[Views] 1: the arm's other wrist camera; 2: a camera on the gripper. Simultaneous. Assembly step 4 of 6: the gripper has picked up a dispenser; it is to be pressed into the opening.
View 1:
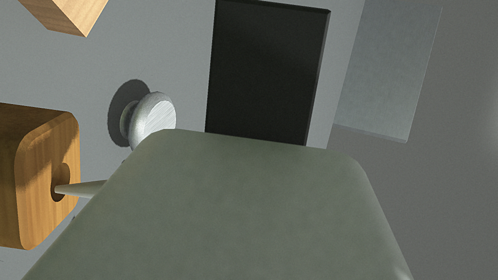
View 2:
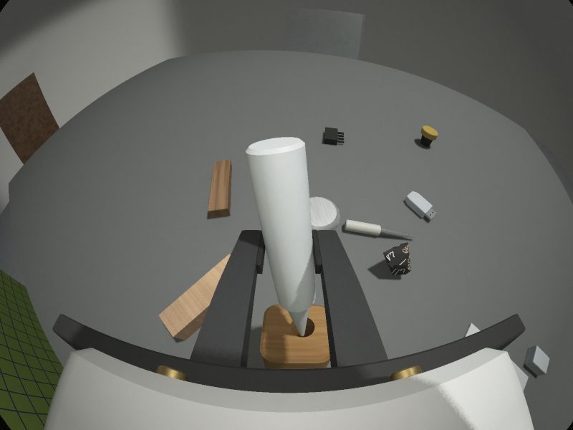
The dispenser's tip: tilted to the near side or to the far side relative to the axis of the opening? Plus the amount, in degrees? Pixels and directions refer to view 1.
far side, 1.5°

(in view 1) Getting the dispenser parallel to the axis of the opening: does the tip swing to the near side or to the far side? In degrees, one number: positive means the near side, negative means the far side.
+1.5

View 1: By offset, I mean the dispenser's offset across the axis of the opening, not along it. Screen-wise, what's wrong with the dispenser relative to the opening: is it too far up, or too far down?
It's too far down on the screen.

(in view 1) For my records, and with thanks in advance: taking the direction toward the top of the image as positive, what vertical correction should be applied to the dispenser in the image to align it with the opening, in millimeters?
+2 mm

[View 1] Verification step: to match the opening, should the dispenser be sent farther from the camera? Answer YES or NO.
YES

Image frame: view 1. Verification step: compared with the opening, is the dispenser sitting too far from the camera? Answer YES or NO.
NO

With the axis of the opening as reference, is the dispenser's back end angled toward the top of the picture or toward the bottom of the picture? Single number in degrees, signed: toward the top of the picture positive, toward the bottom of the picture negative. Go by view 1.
+6.7

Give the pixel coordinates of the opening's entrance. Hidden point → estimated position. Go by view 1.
(60, 182)

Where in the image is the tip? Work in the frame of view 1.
(56, 189)

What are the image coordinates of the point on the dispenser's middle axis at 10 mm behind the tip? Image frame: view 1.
(87, 189)

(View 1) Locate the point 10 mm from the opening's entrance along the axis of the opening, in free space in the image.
(90, 186)

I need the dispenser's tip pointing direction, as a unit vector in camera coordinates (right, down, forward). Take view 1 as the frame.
[-1.00, -0.02, 0.02]

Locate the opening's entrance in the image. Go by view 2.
(302, 326)

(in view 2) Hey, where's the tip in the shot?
(302, 334)

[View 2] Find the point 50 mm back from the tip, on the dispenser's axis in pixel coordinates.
(292, 269)

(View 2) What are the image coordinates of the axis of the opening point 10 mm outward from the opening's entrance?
(303, 317)

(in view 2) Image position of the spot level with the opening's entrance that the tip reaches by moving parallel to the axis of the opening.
(302, 335)

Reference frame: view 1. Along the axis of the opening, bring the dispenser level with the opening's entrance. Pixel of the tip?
(52, 188)
